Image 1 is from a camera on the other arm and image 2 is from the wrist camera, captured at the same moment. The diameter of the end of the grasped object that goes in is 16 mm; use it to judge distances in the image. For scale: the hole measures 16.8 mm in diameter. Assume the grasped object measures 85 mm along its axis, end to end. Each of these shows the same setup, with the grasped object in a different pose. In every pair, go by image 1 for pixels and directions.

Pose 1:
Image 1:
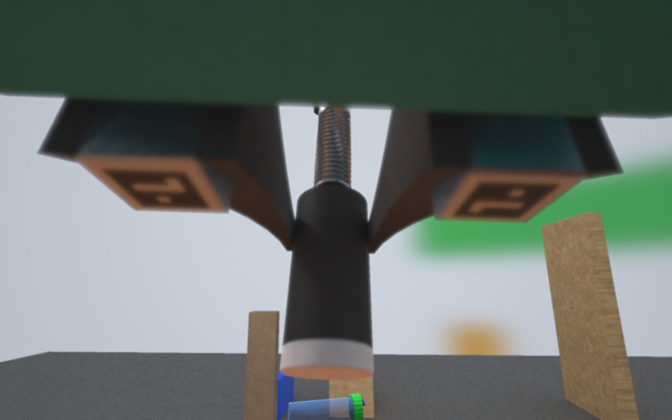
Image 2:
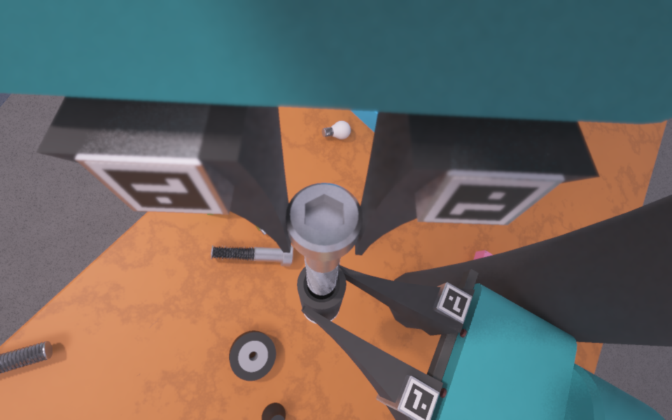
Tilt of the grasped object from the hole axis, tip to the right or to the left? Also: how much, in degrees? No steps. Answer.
0 degrees
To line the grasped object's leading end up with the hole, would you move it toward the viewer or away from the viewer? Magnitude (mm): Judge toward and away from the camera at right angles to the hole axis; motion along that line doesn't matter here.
0 mm
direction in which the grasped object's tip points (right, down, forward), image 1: [-0.02, 0.84, -0.54]

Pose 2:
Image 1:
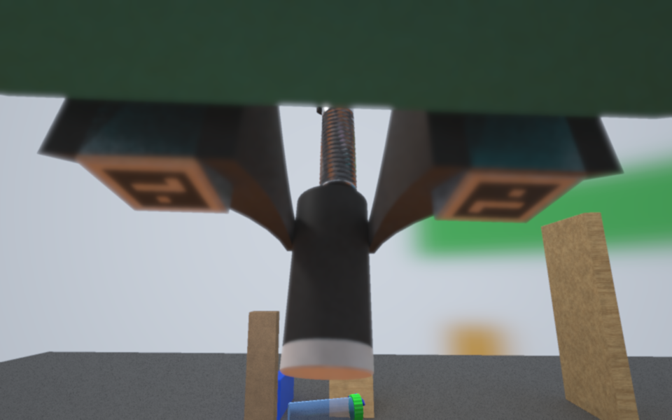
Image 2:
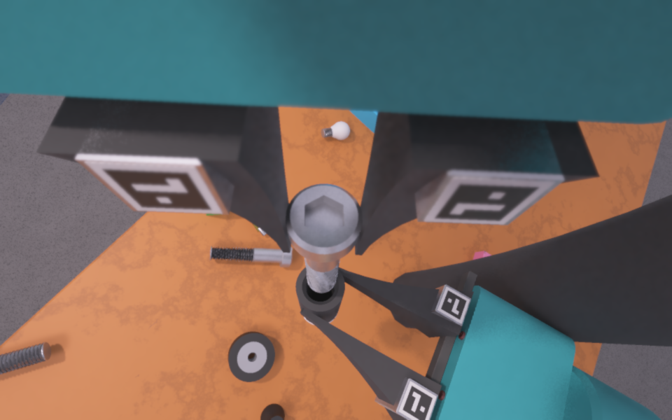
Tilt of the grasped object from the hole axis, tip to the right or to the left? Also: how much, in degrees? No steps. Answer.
1 degree right
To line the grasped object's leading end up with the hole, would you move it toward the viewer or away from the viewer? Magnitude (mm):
1 mm toward
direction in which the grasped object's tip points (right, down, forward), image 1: [0.00, 0.84, -0.54]

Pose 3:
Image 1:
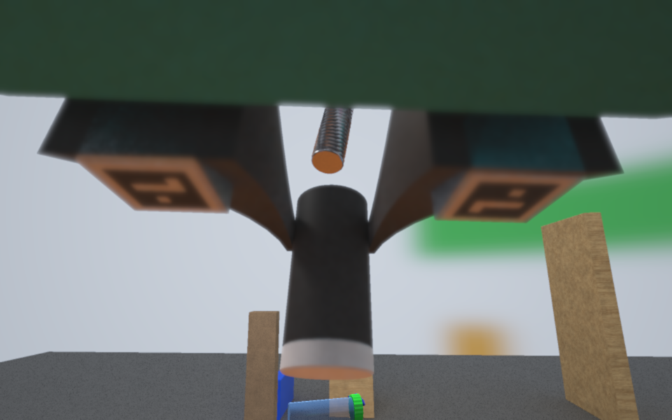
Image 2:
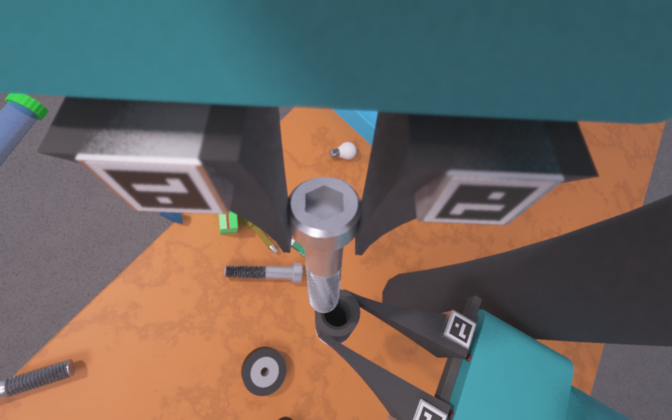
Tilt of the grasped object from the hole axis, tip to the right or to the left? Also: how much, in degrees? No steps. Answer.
7 degrees left
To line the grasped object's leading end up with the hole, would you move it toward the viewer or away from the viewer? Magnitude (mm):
9 mm toward
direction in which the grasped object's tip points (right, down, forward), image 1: [-0.14, 0.78, -0.61]

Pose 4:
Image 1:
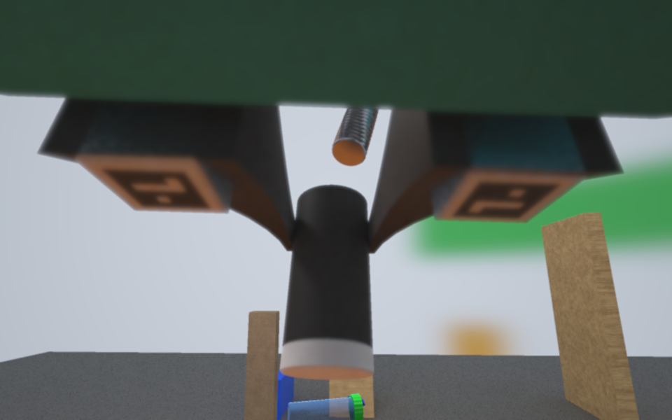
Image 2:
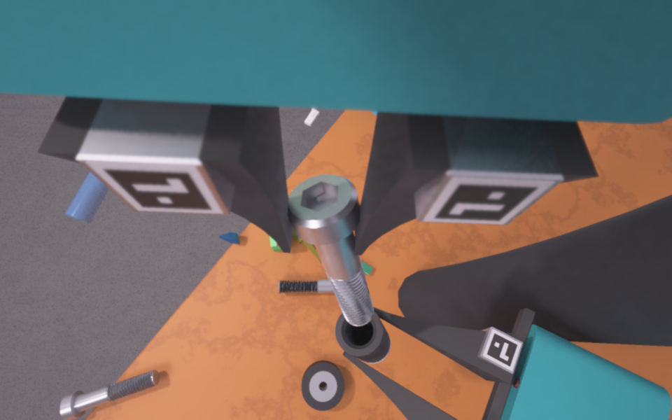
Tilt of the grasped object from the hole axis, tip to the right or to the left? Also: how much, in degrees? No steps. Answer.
13 degrees left
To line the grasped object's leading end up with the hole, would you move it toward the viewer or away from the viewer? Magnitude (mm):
2 mm away
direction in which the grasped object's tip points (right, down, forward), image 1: [-0.24, 0.74, -0.63]

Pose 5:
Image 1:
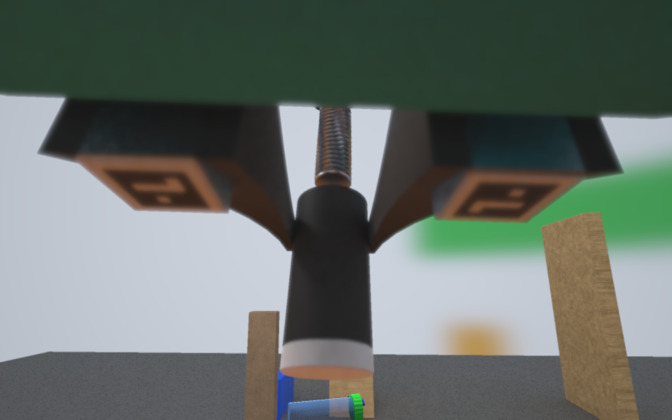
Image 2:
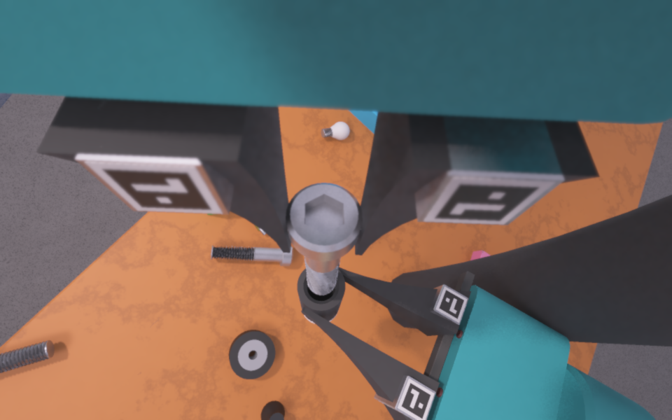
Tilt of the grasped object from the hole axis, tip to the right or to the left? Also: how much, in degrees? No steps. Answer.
0 degrees
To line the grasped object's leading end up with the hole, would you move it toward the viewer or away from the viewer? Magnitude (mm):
0 mm
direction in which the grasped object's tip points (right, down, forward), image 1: [-0.02, 0.83, -0.55]

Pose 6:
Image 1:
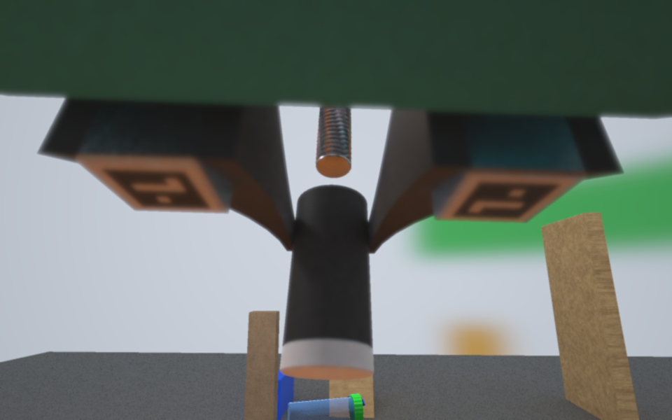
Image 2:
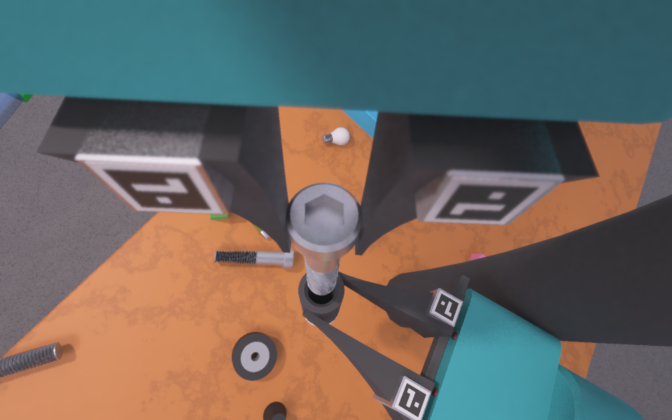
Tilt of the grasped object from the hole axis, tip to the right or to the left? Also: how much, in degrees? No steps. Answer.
0 degrees
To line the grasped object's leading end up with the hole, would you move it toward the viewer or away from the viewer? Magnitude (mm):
0 mm
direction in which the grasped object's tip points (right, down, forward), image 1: [-0.02, 0.84, -0.55]
